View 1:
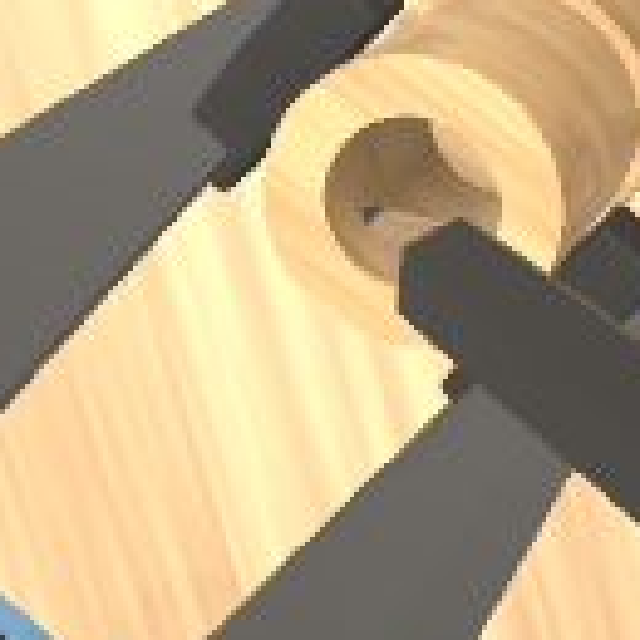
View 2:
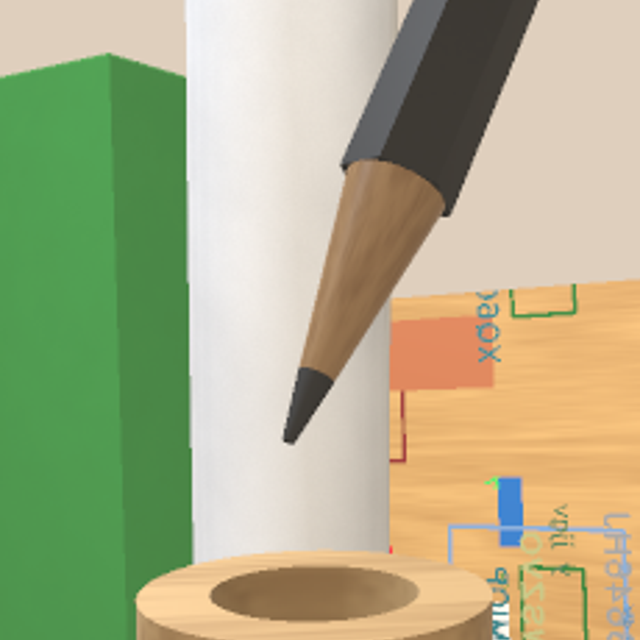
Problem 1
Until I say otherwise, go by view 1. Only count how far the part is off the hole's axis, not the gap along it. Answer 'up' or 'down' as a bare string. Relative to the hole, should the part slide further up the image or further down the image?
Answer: down

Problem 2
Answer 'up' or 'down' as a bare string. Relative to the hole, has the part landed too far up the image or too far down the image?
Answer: up

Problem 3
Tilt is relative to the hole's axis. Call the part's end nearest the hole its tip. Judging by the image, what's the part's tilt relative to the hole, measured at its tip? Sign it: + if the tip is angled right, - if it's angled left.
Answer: -33.3°
